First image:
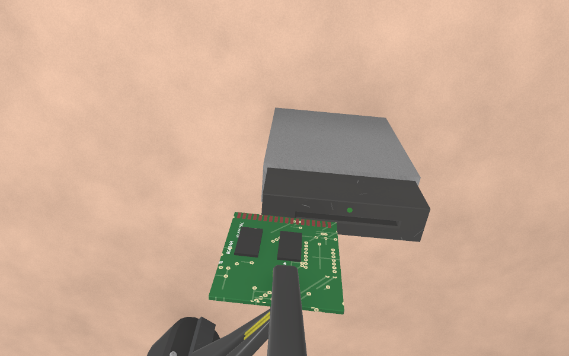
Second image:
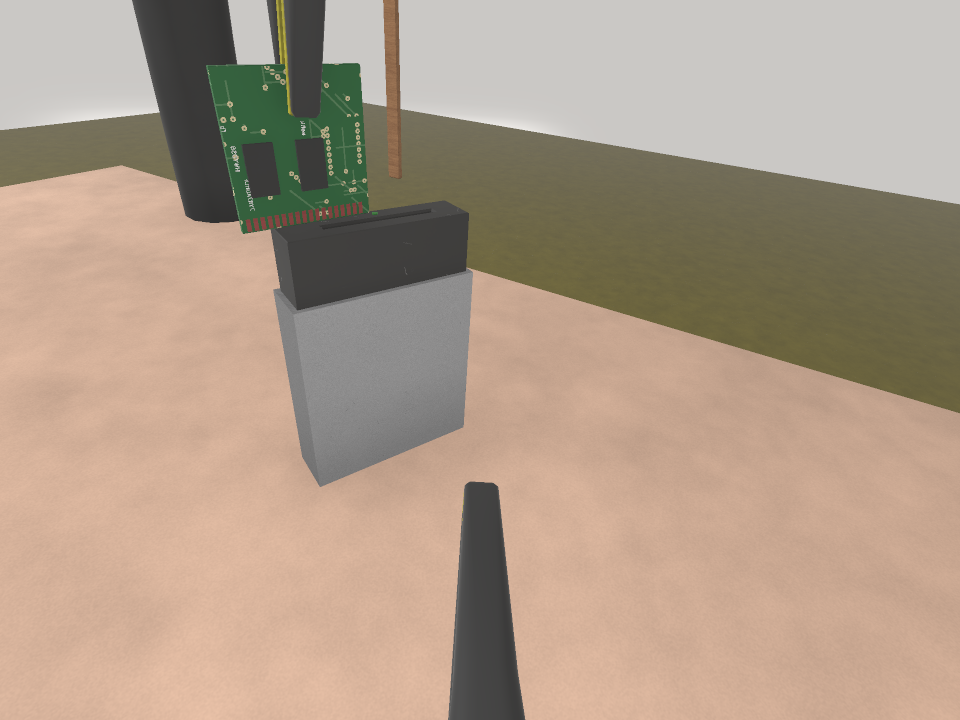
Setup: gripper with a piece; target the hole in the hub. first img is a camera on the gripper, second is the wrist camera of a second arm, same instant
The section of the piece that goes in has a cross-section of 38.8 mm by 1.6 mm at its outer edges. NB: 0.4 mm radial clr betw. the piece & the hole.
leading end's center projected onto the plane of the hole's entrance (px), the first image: [285, 215]
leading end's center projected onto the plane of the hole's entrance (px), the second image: [310, 229]
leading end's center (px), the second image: [309, 222]
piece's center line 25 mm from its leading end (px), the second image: [297, 134]
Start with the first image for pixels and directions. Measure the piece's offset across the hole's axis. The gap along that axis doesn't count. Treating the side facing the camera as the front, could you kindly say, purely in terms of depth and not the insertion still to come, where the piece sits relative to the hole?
In front of it
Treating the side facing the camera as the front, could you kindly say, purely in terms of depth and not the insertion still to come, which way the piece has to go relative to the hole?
Toward the back
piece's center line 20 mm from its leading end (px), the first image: [281, 253]
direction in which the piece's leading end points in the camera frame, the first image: [0.07, -0.50, 0.86]
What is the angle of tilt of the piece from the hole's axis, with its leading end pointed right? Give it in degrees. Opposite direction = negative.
1.5
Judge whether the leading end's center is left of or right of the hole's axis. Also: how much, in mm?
left, 23.8 mm
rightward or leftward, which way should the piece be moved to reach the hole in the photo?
rightward
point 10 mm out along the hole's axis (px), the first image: [350, 235]
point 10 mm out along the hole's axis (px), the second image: [379, 187]
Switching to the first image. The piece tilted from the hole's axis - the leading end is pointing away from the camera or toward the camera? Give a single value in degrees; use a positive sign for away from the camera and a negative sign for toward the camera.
-1.5
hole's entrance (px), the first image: [347, 219]
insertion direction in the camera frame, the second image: [-0.06, 0.83, 0.56]
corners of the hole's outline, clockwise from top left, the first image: [297, 212], [399, 222], [398, 227], [296, 217]
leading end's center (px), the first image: [285, 218]
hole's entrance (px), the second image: [381, 218]
